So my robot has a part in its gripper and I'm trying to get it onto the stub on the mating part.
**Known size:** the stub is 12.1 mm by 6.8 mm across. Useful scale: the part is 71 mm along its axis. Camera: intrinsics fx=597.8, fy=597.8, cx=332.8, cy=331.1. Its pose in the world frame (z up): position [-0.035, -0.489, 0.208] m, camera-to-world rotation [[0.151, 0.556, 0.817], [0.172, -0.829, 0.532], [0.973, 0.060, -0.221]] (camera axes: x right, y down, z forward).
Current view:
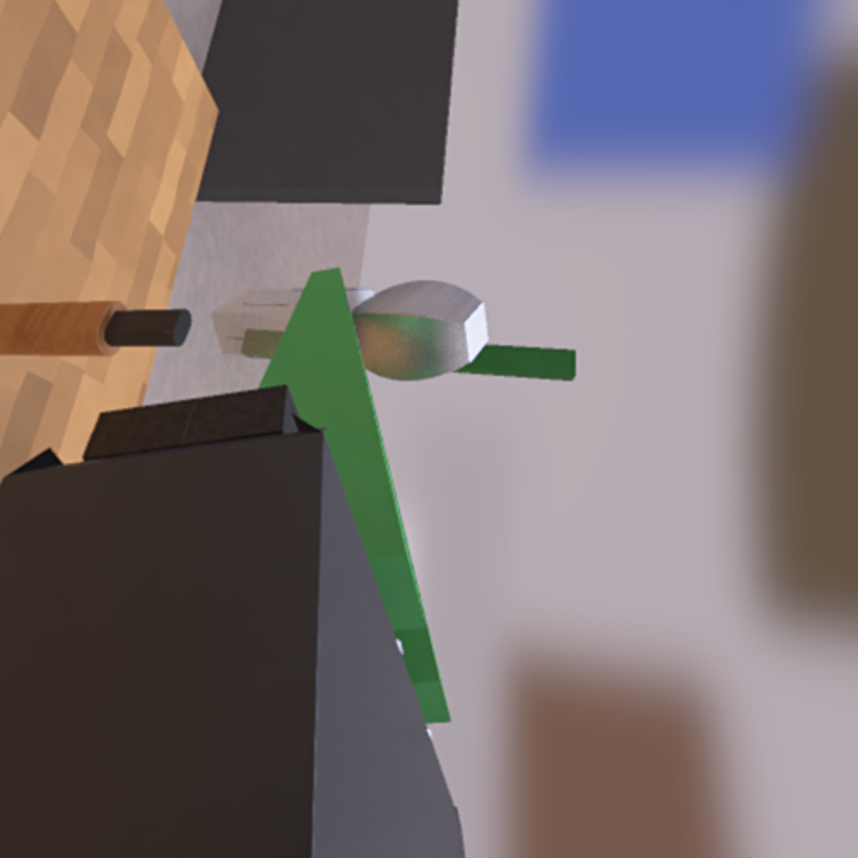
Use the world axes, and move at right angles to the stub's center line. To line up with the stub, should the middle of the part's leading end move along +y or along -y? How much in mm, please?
-y, 2 mm
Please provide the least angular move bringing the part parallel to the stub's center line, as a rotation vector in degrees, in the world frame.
[-11, 12, -1]
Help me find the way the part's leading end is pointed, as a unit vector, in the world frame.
[0.31, 0.19, -0.93]
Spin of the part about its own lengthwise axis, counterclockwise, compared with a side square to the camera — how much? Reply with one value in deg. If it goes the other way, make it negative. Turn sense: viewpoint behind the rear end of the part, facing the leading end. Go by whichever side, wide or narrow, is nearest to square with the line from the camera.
25
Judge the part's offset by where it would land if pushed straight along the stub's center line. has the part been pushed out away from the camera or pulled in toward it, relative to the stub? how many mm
pushed out away from the camera, 1 mm
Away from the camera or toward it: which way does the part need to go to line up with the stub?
toward
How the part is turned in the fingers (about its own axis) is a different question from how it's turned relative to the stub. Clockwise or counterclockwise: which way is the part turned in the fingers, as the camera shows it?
clockwise
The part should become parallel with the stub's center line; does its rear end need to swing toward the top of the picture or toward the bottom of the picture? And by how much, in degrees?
up, 3°
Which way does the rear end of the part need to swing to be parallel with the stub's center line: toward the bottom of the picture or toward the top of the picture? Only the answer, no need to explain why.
up
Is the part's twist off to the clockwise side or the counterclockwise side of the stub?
clockwise
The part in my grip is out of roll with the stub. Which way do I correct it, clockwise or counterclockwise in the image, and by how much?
Counterclockwise, by 27°.
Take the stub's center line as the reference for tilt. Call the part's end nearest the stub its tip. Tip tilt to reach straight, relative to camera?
16° toward the camera.
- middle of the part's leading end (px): [237, 320]
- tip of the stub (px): [182, 327]
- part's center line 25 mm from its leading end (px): [308, 324]
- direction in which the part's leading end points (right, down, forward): [-0.83, -0.04, 0.56]
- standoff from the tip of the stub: 17 mm
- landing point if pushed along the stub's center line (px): [185, 321]
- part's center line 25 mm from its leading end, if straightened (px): [320, 319]
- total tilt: 17°
